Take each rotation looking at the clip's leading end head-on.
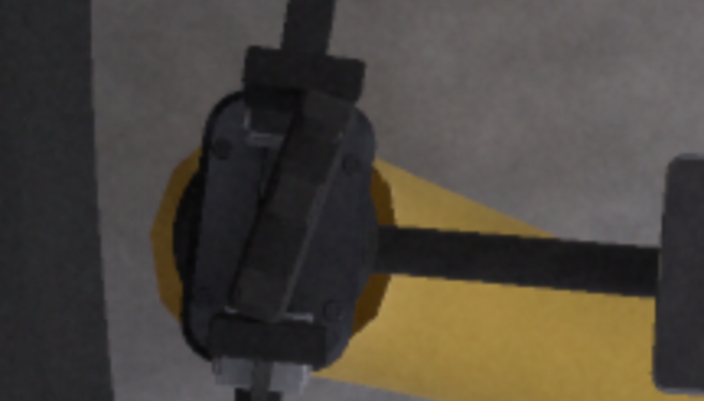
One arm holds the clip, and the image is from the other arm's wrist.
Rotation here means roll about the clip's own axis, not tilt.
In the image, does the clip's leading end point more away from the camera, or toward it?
toward
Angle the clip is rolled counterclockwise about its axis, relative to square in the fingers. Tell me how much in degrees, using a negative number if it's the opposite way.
-13
